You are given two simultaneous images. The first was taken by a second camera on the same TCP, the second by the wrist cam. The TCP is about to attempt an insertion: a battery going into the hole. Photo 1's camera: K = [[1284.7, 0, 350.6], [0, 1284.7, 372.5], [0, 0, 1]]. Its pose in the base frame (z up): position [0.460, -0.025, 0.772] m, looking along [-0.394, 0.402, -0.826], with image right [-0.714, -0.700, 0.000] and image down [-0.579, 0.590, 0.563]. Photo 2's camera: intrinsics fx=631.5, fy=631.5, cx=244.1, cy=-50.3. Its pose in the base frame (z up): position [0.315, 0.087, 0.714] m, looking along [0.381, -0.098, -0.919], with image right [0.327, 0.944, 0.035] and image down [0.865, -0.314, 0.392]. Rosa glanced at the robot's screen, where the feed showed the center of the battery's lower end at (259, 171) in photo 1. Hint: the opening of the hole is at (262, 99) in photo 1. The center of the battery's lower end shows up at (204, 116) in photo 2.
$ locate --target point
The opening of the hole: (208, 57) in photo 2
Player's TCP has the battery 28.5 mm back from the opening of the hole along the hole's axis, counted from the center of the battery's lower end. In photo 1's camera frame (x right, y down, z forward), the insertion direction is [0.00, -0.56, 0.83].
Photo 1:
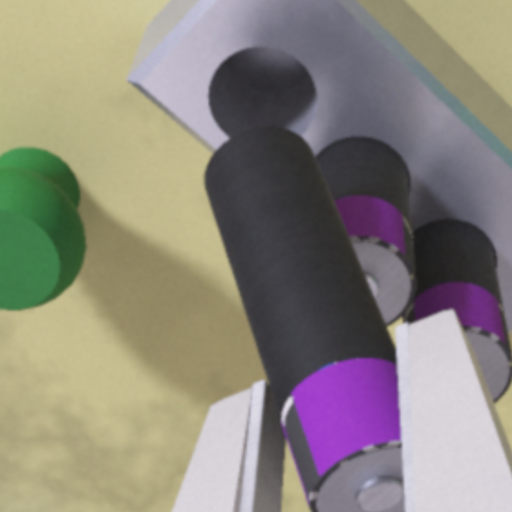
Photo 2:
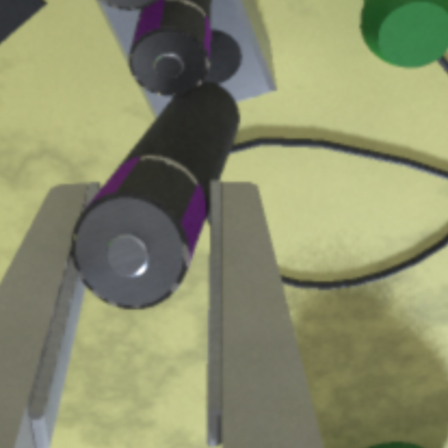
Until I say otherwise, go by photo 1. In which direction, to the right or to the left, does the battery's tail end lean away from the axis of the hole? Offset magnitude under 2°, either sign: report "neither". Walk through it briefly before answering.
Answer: Tip at (259, 171)
50 mm back along its center line: (346, 403)
If it were straight, that would be at (236, 341)
The difference has a component of 120.3 px to the right
At about 7.6 px/mm, that's 120.3 / 7.6 = 15.8 mm
Its tail end leans asin(15.8 / 50) = 18° that way, so its tip points to the left
Answer: right
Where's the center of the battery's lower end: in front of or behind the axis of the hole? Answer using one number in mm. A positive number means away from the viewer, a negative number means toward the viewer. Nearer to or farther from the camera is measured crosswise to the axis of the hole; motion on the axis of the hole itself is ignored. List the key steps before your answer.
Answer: Photo 1: tip at (259, 171), hole at (262, 99)
Photo 2: tip at (204, 116), hole at (208, 57)
Let g be the gap along the axis, d the offset away from photo 1's camera, and s the offset to the right in photo 1
s ≈ 1.2 mm
In photo 1 it looks 11.3 mm out along the axis: 0.38 g + 0.92 d - 0.01 s = 11.3
In photo 2 it looks 14.6 mm out along the axis: 0.54 g - 0.7 d - 0.46 s = 14.6
Solving: g = 28.7 mm, d = 0.5 mm
Answer: 0.5
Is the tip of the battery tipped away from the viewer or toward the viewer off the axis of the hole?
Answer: toward
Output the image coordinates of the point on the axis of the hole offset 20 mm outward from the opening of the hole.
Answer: (255, 146)
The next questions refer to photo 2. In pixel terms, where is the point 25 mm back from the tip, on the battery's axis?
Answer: (183, 153)
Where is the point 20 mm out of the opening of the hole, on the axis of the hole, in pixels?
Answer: (207, 99)
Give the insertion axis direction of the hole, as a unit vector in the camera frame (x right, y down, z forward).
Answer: [-0.03, -0.39, 0.92]
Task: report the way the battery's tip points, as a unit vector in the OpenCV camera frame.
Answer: [0.11, -0.05, 0.99]
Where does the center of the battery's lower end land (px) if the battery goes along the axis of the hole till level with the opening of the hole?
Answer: (206, 54)
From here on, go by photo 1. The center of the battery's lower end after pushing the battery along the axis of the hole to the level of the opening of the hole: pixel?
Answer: (268, 102)
